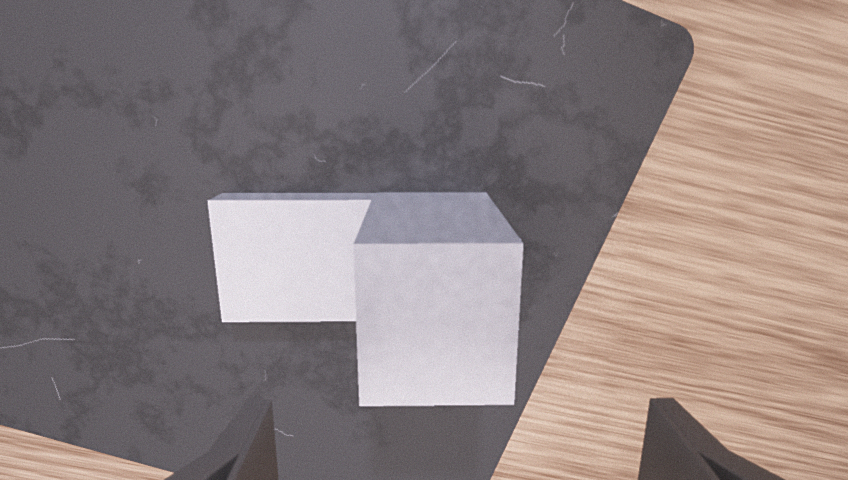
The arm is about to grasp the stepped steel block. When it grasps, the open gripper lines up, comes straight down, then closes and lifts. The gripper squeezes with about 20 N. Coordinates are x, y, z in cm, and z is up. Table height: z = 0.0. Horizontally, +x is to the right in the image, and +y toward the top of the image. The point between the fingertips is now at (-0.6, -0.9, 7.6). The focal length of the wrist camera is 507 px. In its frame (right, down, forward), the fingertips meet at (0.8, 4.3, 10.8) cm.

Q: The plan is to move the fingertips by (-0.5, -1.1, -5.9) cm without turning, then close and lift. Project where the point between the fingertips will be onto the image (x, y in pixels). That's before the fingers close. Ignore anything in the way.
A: (428, 352)

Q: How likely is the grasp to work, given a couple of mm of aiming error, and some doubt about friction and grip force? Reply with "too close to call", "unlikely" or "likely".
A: too close to call
